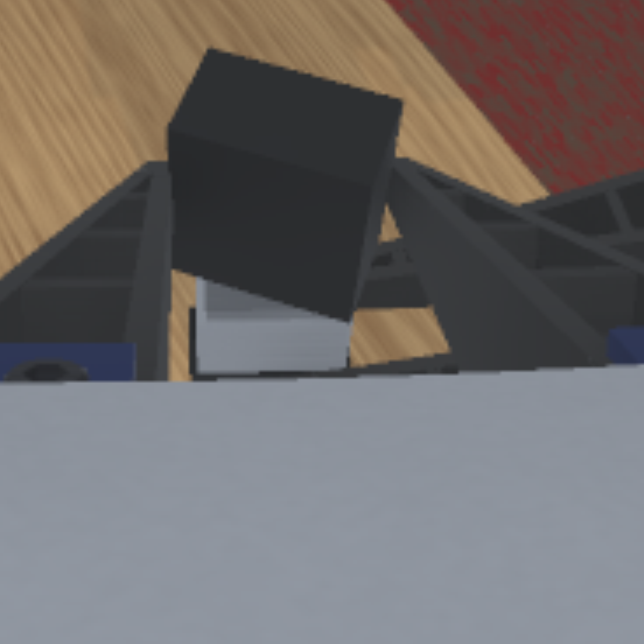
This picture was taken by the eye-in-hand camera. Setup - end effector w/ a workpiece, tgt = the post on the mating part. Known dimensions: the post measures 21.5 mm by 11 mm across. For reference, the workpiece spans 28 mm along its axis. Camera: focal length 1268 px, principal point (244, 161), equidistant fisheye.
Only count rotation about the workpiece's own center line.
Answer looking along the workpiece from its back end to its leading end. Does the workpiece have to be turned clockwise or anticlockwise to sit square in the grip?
Anticlockwise
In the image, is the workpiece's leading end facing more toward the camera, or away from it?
Away
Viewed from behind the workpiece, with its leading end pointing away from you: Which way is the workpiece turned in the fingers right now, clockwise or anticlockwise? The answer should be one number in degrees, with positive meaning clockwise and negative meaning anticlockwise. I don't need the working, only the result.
21.5
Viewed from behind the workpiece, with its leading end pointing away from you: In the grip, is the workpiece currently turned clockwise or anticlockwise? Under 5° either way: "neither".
Clockwise
